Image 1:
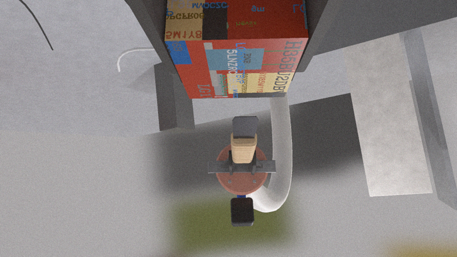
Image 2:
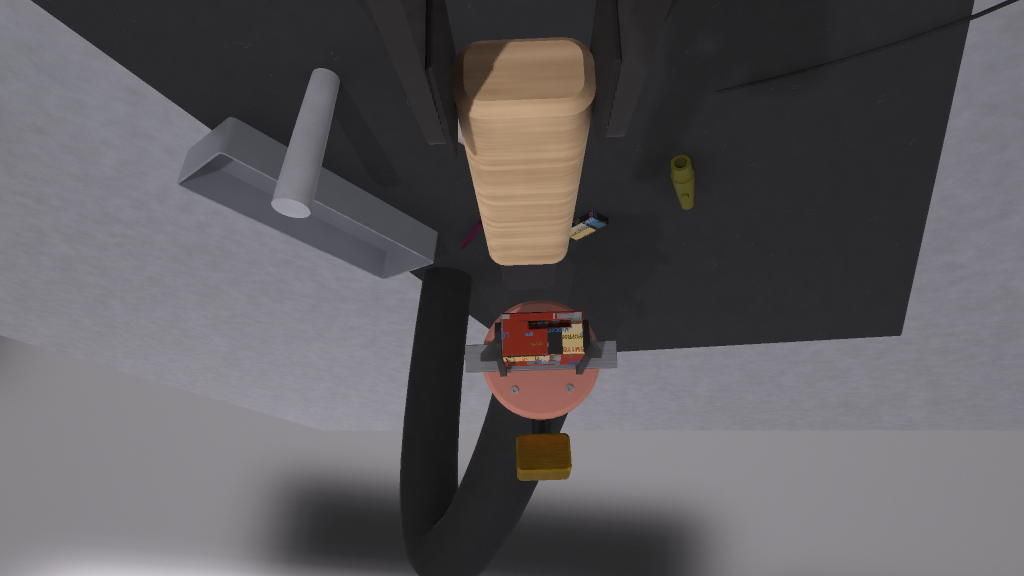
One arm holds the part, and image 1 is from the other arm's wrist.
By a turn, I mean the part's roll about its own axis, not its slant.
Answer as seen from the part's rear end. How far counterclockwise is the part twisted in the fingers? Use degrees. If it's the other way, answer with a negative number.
0.0
